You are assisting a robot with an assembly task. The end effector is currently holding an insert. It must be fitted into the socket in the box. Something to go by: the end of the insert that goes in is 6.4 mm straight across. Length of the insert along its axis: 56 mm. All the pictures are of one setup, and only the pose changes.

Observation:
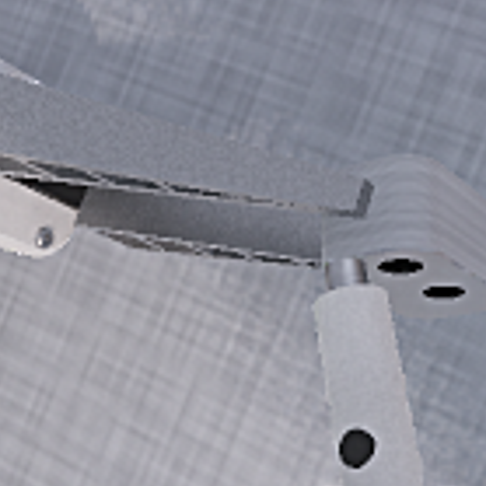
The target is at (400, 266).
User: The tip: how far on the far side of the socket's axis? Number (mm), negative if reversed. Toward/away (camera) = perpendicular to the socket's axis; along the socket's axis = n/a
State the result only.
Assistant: -6.9

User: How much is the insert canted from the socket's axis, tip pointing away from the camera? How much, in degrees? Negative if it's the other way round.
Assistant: 4

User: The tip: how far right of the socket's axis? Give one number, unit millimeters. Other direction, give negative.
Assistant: -8.8

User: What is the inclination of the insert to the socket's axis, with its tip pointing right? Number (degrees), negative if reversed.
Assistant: -10
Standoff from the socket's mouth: 2.2 mm

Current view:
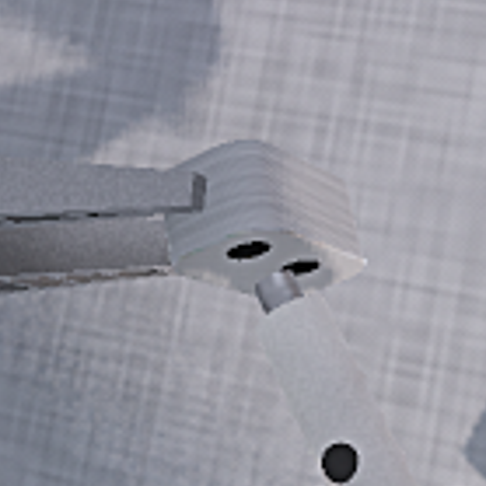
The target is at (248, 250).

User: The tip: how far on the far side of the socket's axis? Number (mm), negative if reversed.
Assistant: -10.8

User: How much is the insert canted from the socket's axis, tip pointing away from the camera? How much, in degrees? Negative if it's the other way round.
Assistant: 0

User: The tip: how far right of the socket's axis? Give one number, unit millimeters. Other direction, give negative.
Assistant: 2.9

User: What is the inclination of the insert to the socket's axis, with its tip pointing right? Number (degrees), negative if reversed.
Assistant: -14
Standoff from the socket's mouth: 9.6 mm

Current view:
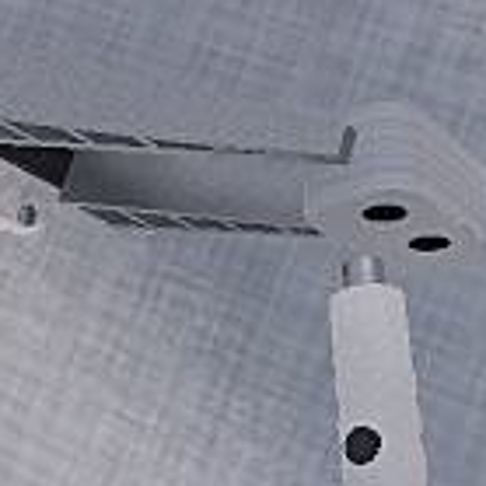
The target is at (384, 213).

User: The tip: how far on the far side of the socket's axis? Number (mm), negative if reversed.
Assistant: -2.1

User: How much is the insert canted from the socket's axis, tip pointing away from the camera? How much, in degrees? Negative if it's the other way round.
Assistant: 4

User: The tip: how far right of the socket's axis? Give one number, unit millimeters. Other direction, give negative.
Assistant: -3.7

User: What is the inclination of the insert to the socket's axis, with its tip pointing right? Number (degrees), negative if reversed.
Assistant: -4
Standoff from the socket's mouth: 9.4 mm

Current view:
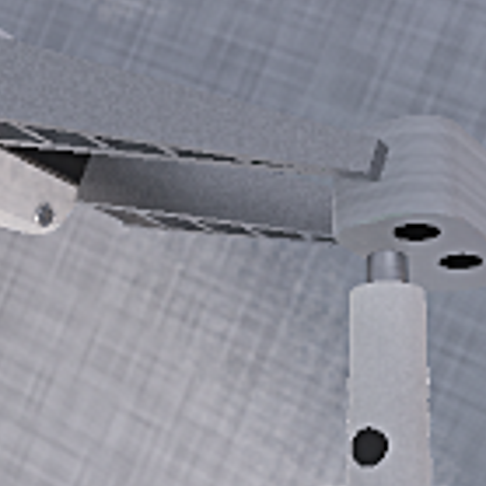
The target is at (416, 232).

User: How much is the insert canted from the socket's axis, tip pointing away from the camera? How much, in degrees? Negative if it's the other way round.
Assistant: 0

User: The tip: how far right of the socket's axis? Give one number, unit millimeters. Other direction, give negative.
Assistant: -4.5

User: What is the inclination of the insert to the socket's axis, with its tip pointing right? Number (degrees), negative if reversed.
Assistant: 0
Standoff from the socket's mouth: 4.0 mm
